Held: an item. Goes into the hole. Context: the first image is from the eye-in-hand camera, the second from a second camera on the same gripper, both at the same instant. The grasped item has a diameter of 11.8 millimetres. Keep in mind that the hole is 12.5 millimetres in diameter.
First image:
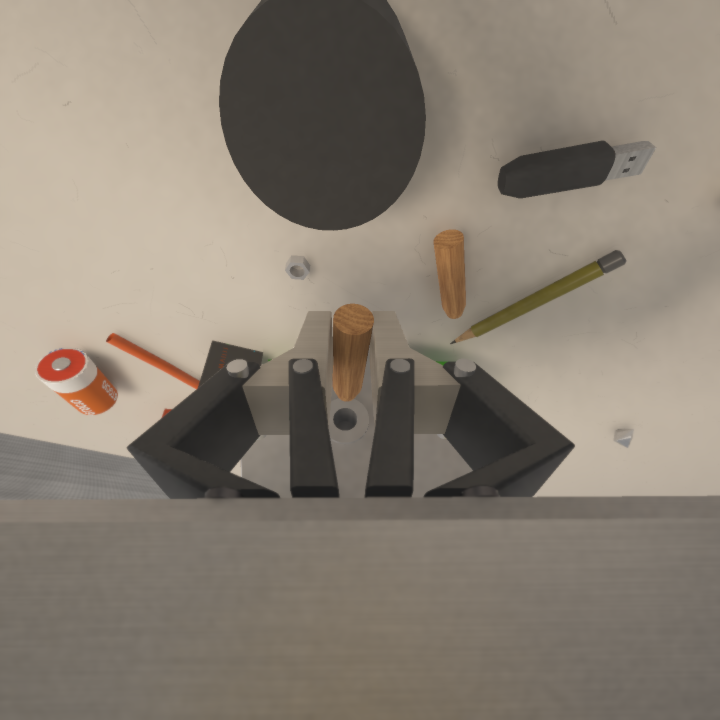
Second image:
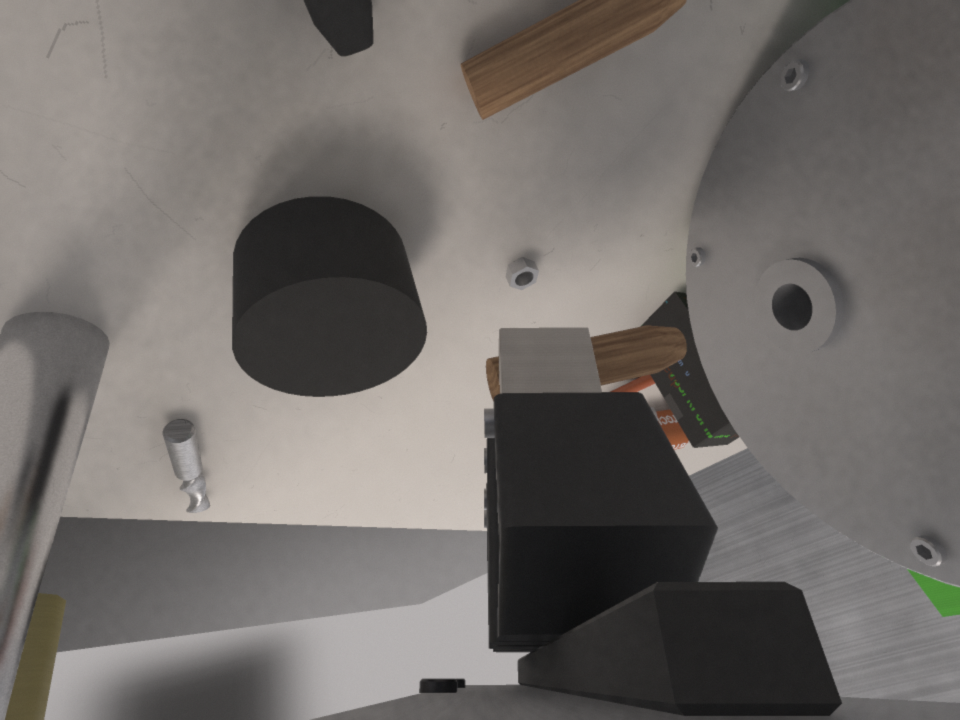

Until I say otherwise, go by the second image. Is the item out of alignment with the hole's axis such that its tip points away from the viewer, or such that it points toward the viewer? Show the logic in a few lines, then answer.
Tip at [675, 343]
30 mm back along its center line: [562, 368]
If it were straight, that would be at [562, 370]
The difference has a component of 1.2 px toward the viewer
At about 1.44 px/mm, that's 1.2 / 1.44 = 0.8 mm
Its rear end leans asin(0.8 / 30) = 2° that way, so its tip points away from the viewer
=> away

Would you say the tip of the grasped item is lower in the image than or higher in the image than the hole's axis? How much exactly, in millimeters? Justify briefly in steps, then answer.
Tip at [675, 343], hole at [791, 307]
Gap along the axis ≈ 35.6 mm
Pushed straight in, it lands at [798, 314]
Its miss has a component of 8.7 px toward the bottom of the picture
Scale that way ≈ 3.86 px/mm
Offset = 8.7 / 3.86 = 2.3 mm
=> lower, 2.3 mm

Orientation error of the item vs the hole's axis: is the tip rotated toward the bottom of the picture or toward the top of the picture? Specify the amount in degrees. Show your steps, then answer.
Tip at [675, 343]
30 mm back along its center line: [562, 368]
If it were straight, that would be at [562, 370]
The difference has a component of 2.1 px toward the top of the picture
At about 4.28 px/mm, that's 2.1 / 4.28 = 0.5 mm
Its rear end leans asin(0.5 / 30) = 1° that way, so its tip points toward the bottom of the picture
=> down, 1°

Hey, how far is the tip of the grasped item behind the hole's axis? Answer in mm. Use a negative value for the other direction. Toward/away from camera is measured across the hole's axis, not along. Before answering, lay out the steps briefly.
The second image: tip at [675, 343], hole at [791, 307]
The first image: tip at [346, 392], hole at [345, 419]
Let g be the gap along the axis, d the offset away from the second image's camera, and s the offset downward in the second image
s ≈ 2.3 mm
In the second image it looks 24.5 mm out along the axis: 0.72 g + 0.69 d - 0.01 s = 24.5
In the first image it looks 0.3 mm across the axis (right is positive): -0.87 d - 0.49 s = 0.3
Solving: g = 35.6 mm, d = -1.6 mm
=> -1.6

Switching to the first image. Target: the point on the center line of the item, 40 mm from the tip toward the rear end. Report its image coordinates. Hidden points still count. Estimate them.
[352, 333]

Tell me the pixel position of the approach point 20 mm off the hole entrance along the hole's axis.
[345, 402]

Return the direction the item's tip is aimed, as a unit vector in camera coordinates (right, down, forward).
[-0.06, 0.54, 0.84]

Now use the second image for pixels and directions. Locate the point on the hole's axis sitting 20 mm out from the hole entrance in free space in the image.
[724, 322]

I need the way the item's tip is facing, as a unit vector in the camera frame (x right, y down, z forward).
[0.96, -0.20, 0.19]

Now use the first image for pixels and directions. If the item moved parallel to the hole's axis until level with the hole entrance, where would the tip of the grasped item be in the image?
[345, 424]

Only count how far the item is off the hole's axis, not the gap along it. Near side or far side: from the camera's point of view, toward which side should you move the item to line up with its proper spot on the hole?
Far side
